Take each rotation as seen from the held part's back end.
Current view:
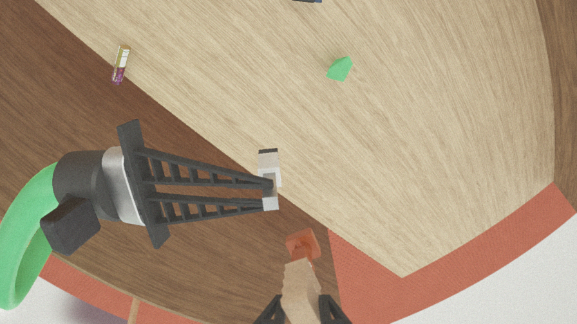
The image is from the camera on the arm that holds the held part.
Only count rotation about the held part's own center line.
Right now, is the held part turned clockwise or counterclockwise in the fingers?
counterclockwise

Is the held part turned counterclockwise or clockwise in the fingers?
counterclockwise
